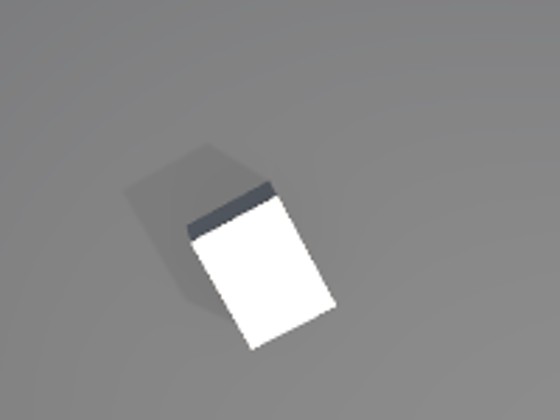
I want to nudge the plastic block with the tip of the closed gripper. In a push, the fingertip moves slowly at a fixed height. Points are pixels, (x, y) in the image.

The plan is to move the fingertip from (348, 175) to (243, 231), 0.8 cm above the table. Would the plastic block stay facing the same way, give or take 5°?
No
